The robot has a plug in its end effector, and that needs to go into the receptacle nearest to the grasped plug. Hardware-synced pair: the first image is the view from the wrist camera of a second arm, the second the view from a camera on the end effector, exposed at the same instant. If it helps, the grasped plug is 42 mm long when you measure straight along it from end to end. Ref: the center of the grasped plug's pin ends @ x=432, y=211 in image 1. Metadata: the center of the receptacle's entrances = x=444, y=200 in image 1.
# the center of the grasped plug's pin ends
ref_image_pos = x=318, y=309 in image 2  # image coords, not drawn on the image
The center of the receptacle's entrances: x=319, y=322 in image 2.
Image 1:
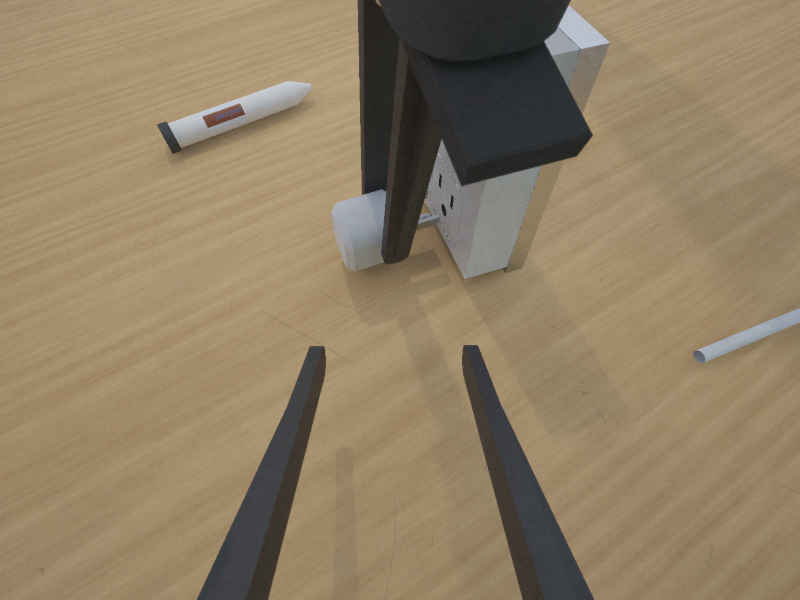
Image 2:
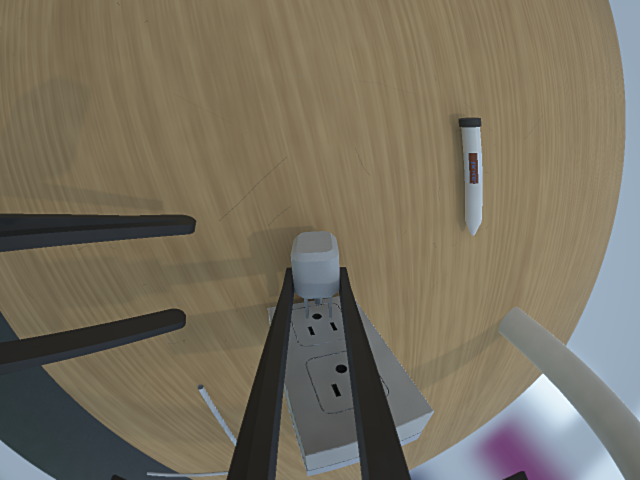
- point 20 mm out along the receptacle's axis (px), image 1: x=400, y=212
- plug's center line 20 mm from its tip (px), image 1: x=388, y=225
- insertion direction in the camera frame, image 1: [0.95, -0.28, 0.16]
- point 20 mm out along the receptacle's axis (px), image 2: x=319, y=293
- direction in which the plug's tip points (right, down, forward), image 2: [0.05, 0.92, 0.39]
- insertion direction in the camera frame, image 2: [0.00, 0.92, 0.39]
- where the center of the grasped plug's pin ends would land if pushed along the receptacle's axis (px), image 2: x=318, y=315
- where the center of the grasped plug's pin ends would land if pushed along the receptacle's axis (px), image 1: x=442, y=208
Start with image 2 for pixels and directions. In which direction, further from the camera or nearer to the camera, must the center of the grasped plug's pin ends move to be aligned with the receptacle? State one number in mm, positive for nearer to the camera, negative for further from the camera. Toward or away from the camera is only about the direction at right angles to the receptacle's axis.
6.2
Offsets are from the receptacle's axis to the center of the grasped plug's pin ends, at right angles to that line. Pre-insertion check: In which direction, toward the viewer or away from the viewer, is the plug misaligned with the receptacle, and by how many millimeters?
Away from the viewer, 6.2 mm
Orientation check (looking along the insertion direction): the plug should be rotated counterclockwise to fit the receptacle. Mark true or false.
True
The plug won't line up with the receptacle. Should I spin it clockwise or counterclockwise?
Spin it 16° counterclockwise.
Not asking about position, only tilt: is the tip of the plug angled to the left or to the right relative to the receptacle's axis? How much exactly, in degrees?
right, 3°
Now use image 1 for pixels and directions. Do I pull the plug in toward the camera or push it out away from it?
Pull it in toward the camera, 5.4 mm.
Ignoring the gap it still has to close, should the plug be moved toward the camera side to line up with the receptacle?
Yes
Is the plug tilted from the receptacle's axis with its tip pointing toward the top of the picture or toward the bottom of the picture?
up
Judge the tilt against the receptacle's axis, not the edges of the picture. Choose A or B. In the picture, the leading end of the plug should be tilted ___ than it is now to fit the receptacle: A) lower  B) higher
A
